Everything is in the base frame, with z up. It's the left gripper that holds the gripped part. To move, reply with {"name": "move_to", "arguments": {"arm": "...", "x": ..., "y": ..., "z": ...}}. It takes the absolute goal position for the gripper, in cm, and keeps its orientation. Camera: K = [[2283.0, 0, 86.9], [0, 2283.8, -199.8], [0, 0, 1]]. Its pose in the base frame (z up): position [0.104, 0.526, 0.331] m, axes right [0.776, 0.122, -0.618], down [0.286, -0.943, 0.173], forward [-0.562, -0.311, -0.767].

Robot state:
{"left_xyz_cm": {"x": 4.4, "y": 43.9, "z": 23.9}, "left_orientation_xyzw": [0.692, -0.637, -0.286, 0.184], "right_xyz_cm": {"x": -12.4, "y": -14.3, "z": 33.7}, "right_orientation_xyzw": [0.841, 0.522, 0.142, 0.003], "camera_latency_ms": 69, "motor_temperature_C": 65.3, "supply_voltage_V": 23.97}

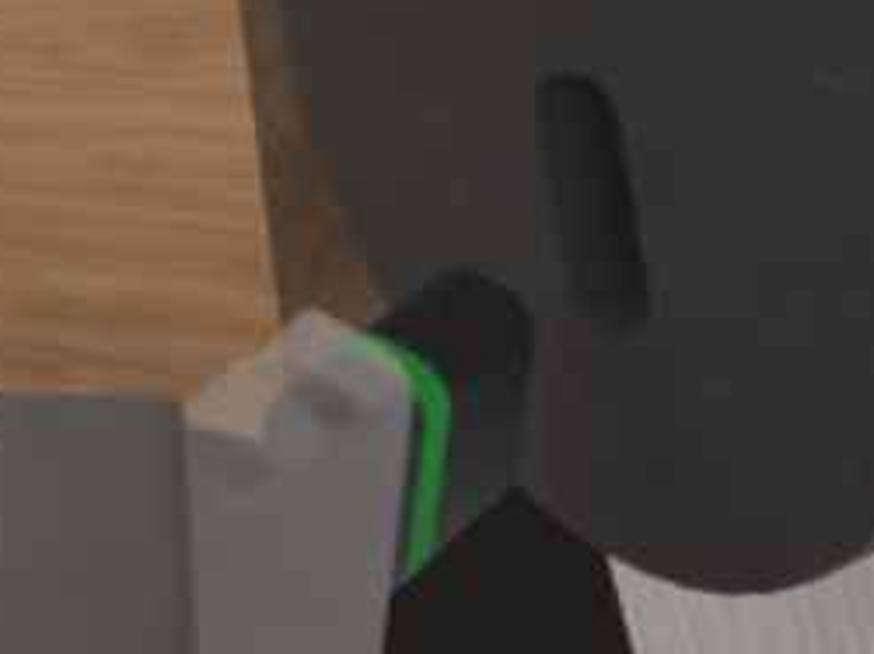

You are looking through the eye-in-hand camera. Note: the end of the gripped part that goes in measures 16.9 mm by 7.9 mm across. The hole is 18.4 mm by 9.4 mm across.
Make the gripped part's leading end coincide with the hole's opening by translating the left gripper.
{"name": "move_to", "arguments": {"arm": "left", "x": 4.5, "y": 44.9, "z": 22.8}}
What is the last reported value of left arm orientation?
[0.692, -0.637, -0.286, 0.184]
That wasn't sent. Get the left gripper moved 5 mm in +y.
{"name": "move_to", "arguments": {"arm": "left", "x": 4.4, "y": 44.4, "z": 23.9}}
